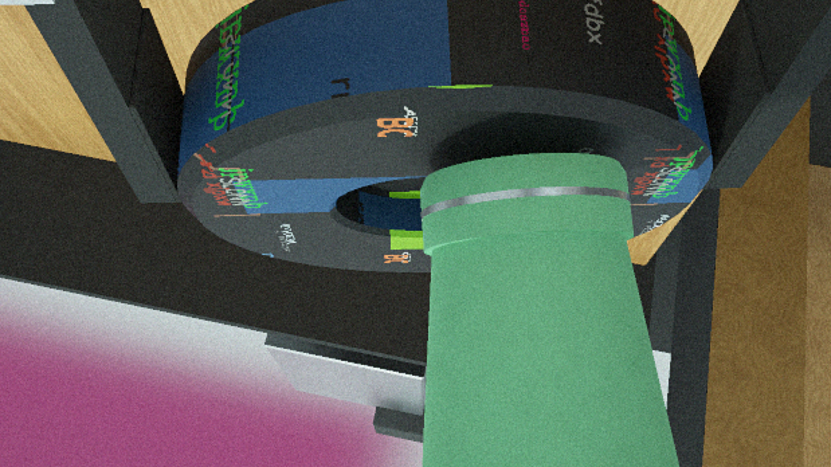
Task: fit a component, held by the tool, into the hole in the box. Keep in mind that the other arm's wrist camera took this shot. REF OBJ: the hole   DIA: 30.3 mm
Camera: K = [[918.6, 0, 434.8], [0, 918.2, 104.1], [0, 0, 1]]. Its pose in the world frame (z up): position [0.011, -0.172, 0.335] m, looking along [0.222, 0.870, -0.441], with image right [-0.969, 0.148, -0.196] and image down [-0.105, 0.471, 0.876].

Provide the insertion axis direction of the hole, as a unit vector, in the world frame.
[0.23, -0.08, -0.97]
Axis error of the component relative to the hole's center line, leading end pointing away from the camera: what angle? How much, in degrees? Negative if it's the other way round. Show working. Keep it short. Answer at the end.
If it were straight, the component would be seen about 70° from end-on
It's seen about 79° from end-on
Its rear end leans 79 - 70 = 9° away from the camera, so its leading end points towards the camera
Answer: -9
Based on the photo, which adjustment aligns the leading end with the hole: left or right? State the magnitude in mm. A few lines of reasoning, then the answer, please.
Leading end at (521, 174), hole at (427, 210)
Gap along the axis ≈ 2.3 mm
Pushed straight in, it lands at (520, 159)
Its miss has a component of 95.5 px right
Scale that way ≈ 6.48 px/mm
Offset = 95.5 / 6.48 = 14.7 mm
Answer: Left, 14.7 mm
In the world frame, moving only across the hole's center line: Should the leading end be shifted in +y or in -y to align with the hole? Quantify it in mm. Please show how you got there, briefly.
Move right ≈ -14.7 mm, along [-0.97, 0.09, -0.23]
Move away from the camera ≈ 21.2 mm, along [0.11, 0.99, -0.05]
y: -14.7 × 0.09 + 21.2 × 0.99 = 19.7 mm
Answer: +y, 19.7 mm
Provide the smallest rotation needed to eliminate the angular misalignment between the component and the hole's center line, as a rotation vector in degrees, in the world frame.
[9, 0, 2]
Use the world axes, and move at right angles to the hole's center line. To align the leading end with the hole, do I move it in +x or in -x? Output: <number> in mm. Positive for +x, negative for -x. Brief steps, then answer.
Move right ≈ -14.7 mm, along [-0.97, 0.09, -0.23]
Move away from the camera ≈ 21.2 mm, along [0.11, 0.99, -0.05]
x: -14.7 × -0.97 + 21.2 × 0.11 = 16.6 mm
Answer: +16.6
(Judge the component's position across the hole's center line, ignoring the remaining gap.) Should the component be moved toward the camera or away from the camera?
away from the camera
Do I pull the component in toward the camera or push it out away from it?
Push it out away from the camera, 21.2 mm.
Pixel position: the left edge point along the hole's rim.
(336, 215)
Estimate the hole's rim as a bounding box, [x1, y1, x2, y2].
[335, 179, 518, 236]
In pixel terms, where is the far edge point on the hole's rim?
(432, 235)
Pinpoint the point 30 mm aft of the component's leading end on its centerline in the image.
(541, 394)
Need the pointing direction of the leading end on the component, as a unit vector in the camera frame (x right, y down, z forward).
[-0.06, -0.96, 0.27]
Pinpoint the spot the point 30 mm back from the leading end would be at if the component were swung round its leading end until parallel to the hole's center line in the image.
(539, 393)
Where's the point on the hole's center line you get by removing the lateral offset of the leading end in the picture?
(427, 223)
